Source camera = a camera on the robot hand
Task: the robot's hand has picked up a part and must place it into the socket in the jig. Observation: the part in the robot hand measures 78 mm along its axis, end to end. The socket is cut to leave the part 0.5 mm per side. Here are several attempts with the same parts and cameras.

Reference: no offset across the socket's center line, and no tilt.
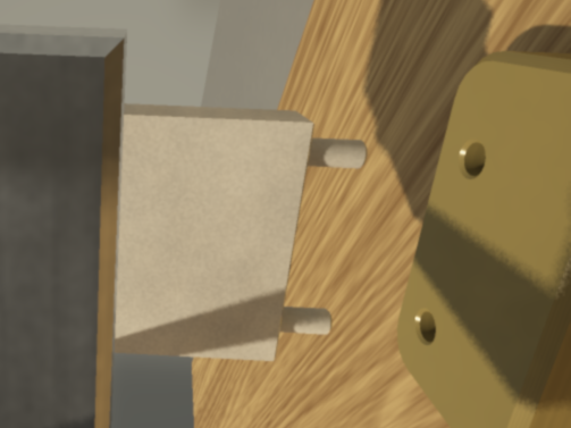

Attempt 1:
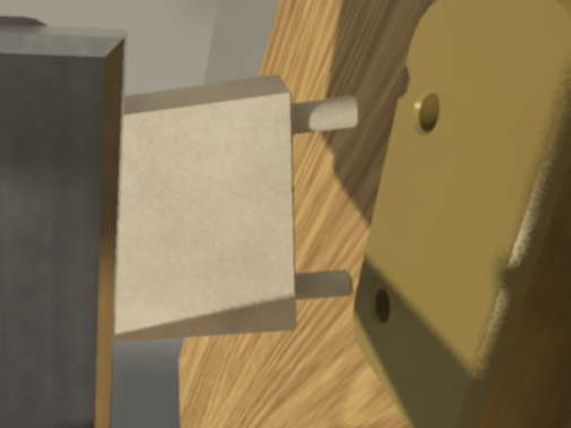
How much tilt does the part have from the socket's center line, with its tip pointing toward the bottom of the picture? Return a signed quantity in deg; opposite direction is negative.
-9
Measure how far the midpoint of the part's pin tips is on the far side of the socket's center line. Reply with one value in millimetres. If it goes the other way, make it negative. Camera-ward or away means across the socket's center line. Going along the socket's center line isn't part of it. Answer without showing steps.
5.2
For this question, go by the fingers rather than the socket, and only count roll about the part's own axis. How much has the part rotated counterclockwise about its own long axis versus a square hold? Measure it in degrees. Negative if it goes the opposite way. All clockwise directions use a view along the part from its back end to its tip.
-9
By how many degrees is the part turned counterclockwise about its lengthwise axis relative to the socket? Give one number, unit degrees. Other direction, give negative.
-8
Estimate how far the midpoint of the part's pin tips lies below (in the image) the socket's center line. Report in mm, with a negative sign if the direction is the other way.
-1.8
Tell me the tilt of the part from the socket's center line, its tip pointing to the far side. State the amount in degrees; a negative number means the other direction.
-8
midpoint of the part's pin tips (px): [352, 203]

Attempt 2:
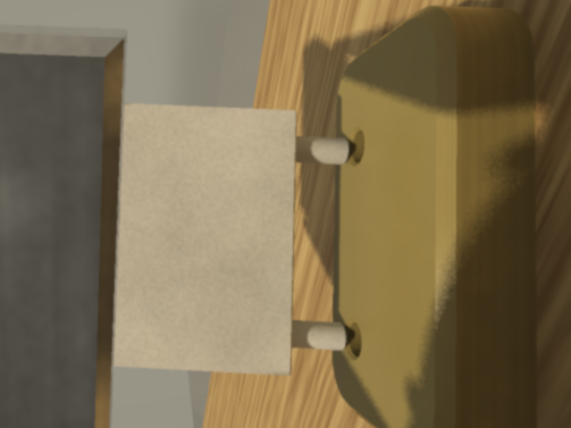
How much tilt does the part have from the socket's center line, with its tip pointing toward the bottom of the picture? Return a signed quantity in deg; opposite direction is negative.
0
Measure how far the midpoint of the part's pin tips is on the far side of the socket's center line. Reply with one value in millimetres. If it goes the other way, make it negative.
4.4
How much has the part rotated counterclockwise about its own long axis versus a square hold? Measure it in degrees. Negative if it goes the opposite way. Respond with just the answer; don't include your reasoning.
24
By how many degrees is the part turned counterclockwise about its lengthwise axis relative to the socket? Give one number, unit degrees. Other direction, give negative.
0
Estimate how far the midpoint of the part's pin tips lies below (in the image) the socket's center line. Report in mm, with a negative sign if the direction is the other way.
0.3
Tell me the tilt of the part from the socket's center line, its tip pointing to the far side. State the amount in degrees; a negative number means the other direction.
0
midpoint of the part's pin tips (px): [344, 242]

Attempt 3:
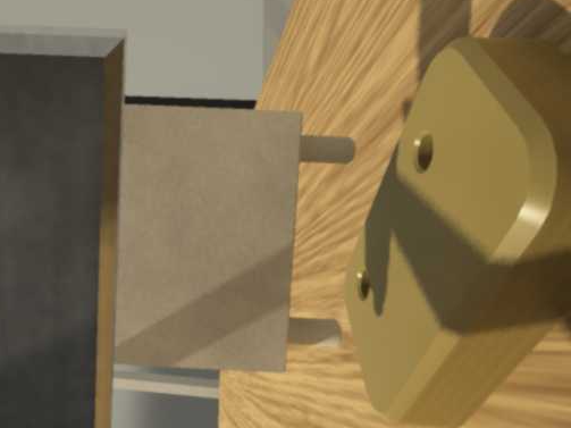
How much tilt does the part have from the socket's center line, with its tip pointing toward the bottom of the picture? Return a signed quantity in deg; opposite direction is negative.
-1
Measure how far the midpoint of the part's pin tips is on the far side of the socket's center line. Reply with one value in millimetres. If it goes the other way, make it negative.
0.4
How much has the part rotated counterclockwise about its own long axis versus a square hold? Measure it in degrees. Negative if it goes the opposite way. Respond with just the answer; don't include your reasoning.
16
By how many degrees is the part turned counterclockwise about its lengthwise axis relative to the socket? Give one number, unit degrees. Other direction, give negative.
38
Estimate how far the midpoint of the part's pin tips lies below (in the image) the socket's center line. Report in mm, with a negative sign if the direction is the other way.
4.2
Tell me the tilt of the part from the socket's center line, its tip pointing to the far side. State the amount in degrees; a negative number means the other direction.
5
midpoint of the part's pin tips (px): [344, 242]

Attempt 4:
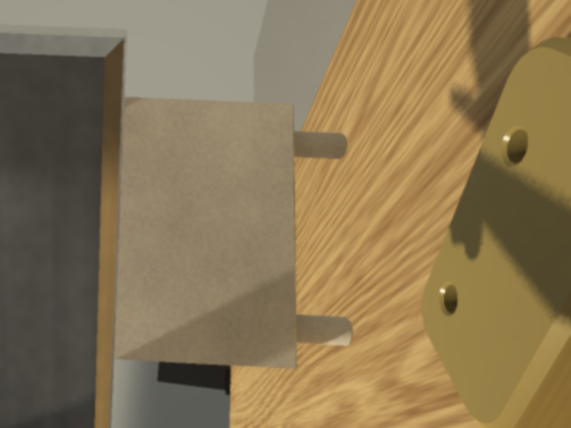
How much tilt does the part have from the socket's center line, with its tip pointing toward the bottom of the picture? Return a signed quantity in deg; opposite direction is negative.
-3
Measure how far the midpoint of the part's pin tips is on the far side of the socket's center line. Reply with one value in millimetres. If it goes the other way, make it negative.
-5.5
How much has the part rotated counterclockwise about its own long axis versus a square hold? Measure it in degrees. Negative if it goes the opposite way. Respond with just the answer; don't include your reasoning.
30
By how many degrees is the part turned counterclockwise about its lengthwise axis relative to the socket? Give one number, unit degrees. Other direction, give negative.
39
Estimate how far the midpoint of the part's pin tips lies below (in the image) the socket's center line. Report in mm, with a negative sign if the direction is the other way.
4.0
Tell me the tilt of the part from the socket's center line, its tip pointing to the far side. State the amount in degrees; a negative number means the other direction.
5
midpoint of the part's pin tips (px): [345, 235]

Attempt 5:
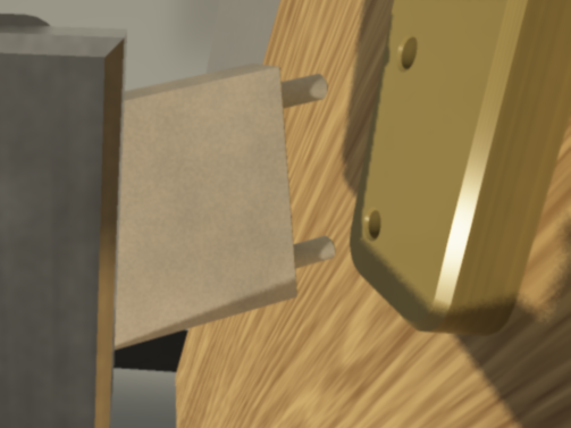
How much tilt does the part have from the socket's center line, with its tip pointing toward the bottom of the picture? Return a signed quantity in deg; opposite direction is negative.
-16
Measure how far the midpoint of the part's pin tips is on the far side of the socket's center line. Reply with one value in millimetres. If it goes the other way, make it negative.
1.3
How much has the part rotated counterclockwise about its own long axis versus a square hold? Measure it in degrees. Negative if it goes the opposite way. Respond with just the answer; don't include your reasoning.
3
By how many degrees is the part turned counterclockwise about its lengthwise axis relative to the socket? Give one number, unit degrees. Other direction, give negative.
-3
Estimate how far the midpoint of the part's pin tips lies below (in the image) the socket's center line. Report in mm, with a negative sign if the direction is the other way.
7.2
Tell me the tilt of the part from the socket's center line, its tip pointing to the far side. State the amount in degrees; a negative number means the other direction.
11
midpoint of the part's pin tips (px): [326, 170]
